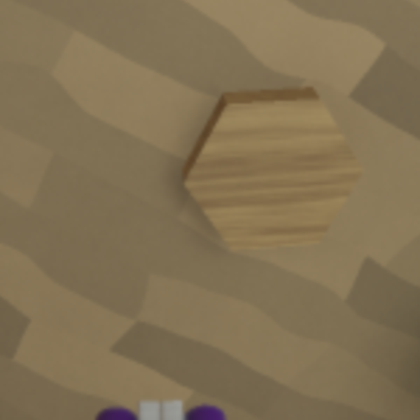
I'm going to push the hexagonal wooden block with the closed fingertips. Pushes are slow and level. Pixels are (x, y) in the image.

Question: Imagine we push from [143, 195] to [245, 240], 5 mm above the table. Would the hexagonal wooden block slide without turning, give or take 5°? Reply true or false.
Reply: false
